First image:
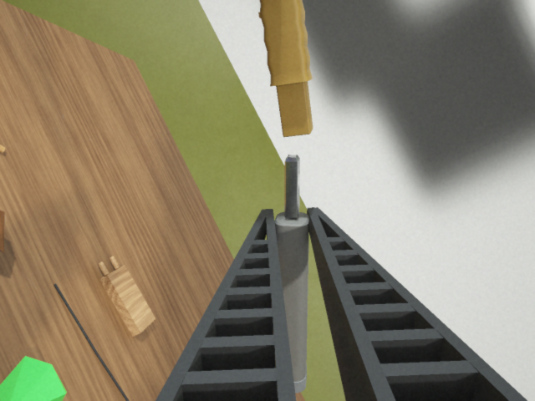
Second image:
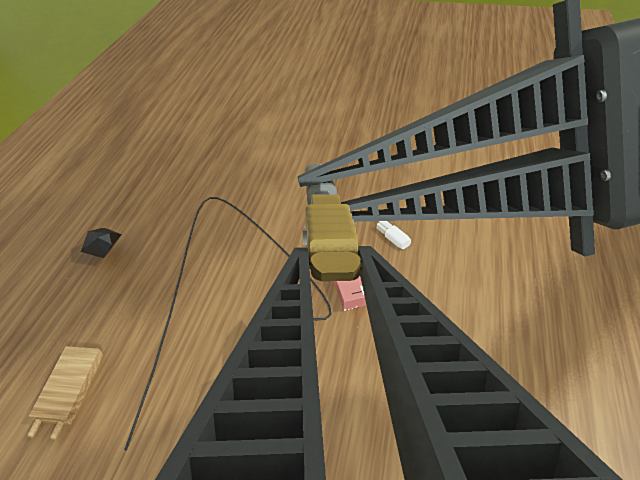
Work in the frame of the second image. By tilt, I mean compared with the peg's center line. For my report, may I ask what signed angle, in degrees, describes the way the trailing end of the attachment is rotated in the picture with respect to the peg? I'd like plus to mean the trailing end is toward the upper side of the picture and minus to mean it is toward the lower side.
-8°
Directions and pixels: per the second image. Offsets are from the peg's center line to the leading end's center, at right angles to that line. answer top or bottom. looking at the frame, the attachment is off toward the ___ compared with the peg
top
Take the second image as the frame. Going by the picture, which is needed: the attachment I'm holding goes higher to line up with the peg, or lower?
lower
